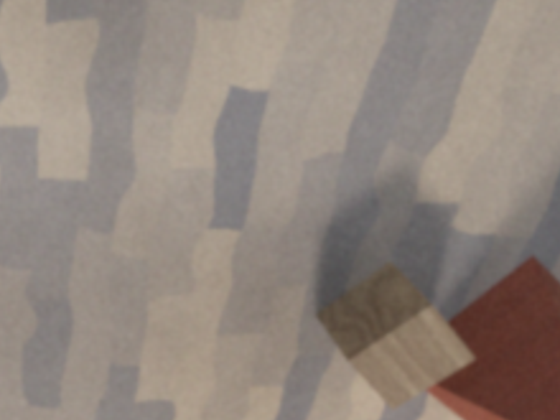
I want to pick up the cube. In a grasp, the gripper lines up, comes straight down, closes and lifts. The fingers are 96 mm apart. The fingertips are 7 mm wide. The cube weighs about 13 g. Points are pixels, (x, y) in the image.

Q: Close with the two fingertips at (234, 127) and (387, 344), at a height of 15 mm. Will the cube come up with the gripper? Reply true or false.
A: false
